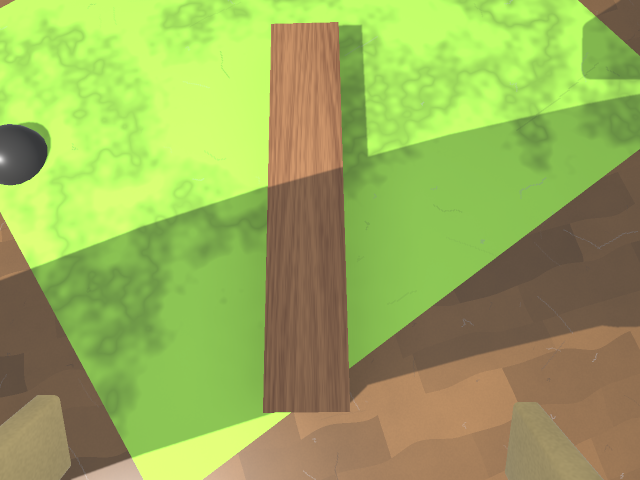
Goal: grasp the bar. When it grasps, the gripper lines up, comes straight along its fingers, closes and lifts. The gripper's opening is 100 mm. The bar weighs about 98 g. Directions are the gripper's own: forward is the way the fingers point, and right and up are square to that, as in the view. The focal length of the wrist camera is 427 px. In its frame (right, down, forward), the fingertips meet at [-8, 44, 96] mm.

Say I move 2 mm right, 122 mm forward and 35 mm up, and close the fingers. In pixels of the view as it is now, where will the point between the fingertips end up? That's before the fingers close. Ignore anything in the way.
[314, 197]

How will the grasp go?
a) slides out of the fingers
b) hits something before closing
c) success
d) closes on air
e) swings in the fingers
c
